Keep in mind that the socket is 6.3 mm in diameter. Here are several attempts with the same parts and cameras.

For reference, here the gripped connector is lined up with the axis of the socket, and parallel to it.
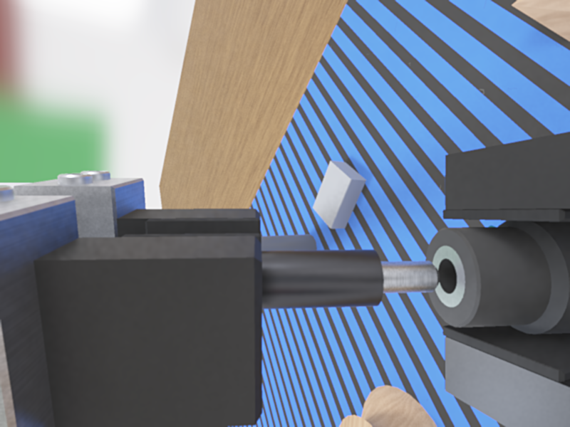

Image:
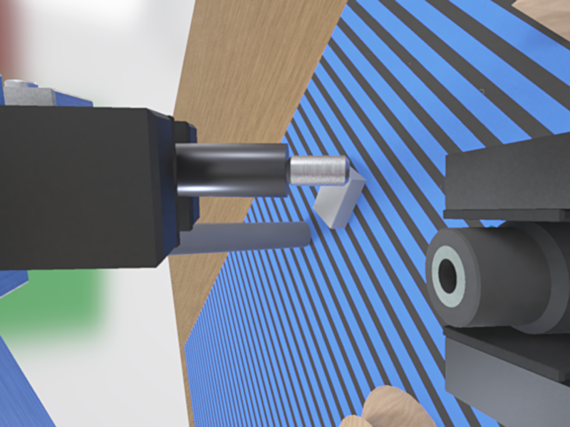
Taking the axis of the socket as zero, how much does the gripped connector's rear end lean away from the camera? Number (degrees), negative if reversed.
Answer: 10
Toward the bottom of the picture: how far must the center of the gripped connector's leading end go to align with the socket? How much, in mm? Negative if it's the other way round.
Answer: 19
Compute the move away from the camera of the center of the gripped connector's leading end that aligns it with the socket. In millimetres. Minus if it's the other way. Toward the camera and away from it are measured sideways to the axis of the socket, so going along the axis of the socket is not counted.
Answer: -1
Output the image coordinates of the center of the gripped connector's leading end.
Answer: [348, 170]
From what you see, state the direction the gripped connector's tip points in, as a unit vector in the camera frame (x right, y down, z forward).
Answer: [1.00, 0.02, -0.10]

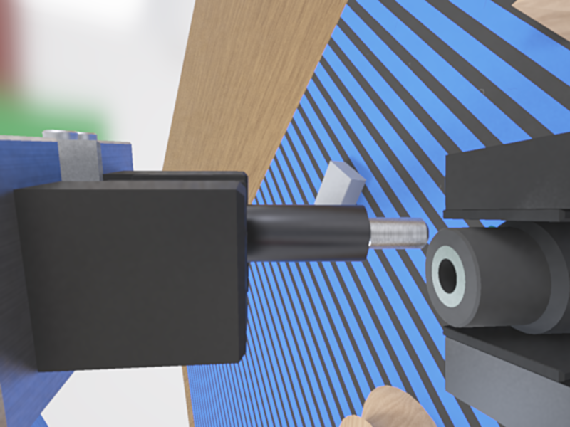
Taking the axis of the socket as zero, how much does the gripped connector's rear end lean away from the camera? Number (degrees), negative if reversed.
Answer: 2
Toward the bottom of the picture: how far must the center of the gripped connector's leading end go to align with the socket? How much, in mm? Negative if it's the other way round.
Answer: 8
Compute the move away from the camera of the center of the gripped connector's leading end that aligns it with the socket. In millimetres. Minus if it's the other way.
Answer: 2
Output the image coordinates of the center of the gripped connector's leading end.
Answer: [424, 233]
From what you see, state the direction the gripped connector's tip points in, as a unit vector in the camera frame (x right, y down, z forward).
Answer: [1.00, 0.00, 0.04]

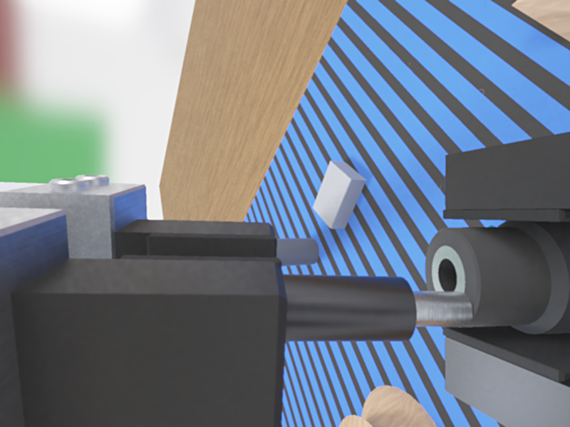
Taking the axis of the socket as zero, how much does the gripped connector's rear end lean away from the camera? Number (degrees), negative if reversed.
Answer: -3
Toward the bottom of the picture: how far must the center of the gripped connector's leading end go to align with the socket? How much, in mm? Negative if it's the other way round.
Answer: -6
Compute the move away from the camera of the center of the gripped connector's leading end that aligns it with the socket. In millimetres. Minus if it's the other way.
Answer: 5
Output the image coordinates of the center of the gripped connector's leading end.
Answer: [466, 309]
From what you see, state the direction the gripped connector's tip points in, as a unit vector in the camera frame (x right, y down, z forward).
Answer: [0.99, 0.04, 0.12]

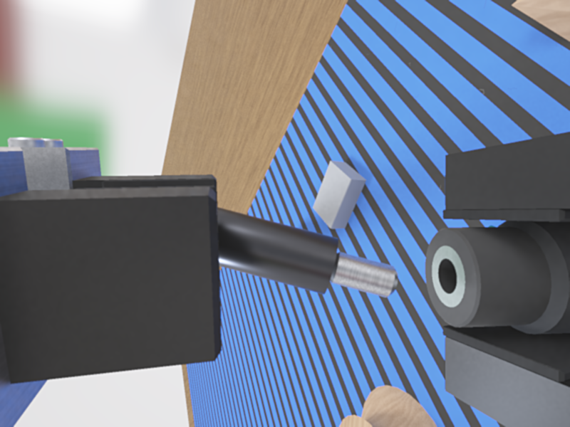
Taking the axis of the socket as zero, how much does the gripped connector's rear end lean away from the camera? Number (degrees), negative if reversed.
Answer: 5
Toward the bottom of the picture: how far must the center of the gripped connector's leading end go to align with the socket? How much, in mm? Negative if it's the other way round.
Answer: -1
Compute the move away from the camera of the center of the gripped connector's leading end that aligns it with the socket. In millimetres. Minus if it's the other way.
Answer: 2
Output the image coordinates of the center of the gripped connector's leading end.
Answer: [393, 282]
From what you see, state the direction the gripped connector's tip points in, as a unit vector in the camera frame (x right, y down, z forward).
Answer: [0.97, 0.25, -0.06]

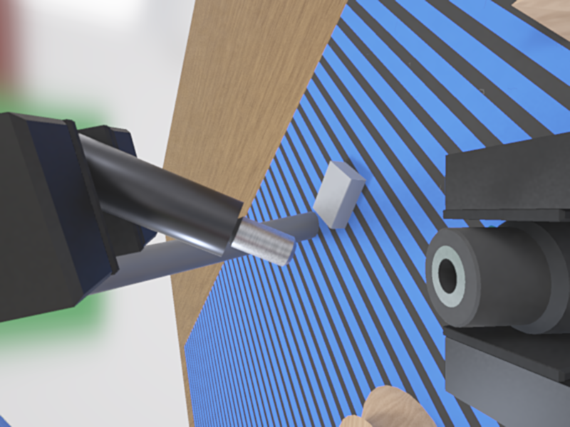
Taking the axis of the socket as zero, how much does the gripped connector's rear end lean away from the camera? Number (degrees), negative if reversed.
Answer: -8
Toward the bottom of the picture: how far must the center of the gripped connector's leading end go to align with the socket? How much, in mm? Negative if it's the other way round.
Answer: 4
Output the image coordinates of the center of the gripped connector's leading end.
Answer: [292, 253]
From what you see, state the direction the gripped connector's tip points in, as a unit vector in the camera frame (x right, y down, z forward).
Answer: [0.91, 0.38, 0.15]

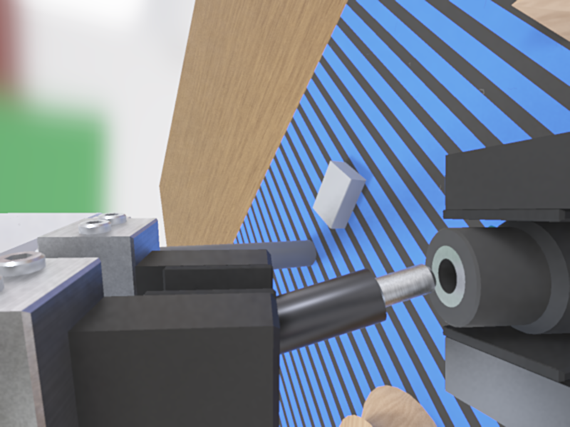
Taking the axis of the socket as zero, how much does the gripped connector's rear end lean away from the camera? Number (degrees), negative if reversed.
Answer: 4
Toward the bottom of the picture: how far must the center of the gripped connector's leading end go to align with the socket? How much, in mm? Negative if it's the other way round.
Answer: 0
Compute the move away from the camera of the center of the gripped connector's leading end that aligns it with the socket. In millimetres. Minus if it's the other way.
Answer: -2
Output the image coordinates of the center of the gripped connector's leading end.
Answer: [430, 276]
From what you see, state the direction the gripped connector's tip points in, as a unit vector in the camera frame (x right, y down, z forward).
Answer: [0.96, -0.28, 0.06]

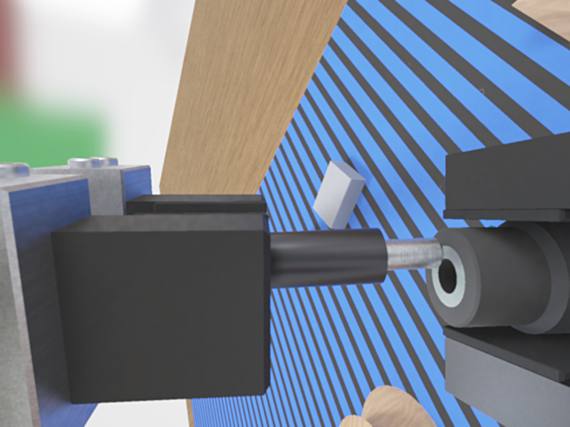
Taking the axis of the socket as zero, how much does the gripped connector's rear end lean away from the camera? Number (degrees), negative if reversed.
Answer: 2
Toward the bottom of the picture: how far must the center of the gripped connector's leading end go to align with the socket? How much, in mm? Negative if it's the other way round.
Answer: 4
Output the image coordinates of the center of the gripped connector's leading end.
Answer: [438, 252]
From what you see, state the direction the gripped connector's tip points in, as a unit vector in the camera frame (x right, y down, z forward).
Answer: [1.00, -0.04, 0.05]
